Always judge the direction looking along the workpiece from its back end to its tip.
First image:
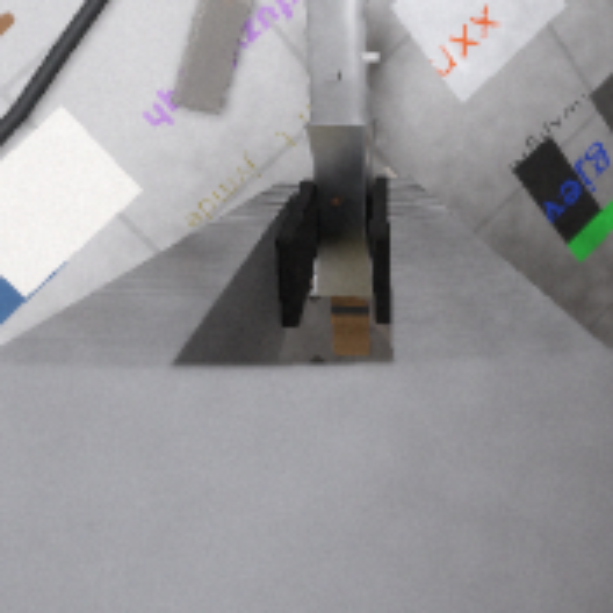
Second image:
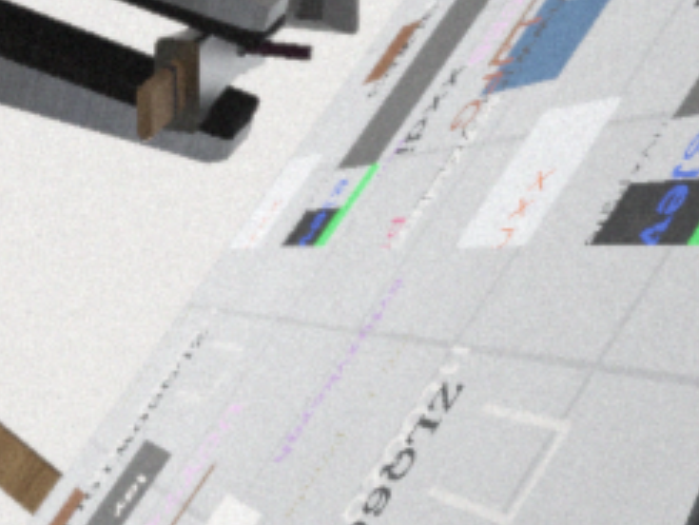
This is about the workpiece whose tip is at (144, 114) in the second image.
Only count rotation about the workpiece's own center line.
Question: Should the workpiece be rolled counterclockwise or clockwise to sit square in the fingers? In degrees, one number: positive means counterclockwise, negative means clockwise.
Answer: +15
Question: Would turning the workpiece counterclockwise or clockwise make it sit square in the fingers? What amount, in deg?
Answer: Counterclockwise, 15°
